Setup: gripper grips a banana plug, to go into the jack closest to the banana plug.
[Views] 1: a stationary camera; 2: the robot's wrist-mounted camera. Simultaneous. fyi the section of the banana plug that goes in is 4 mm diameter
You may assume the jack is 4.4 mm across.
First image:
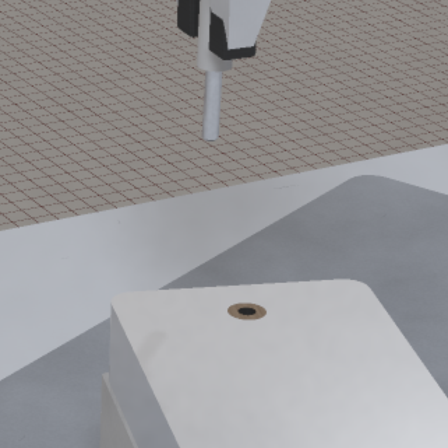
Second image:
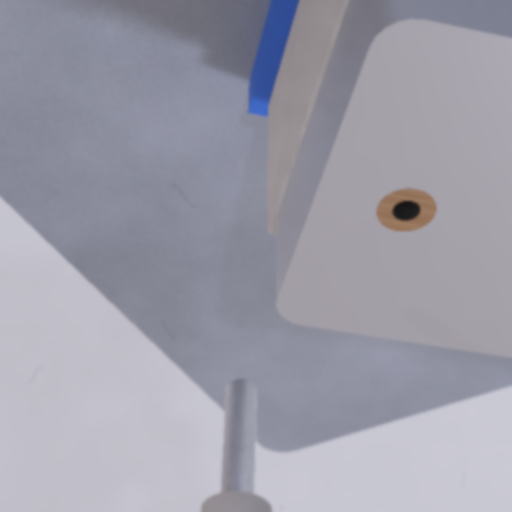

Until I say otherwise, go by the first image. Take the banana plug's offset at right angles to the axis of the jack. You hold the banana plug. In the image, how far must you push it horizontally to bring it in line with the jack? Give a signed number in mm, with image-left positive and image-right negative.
-10.8 mm

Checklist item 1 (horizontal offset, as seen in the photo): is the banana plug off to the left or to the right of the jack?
Left

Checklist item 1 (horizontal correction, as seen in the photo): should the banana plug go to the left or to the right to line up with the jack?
Right

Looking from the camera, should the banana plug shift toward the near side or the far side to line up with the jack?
Near side
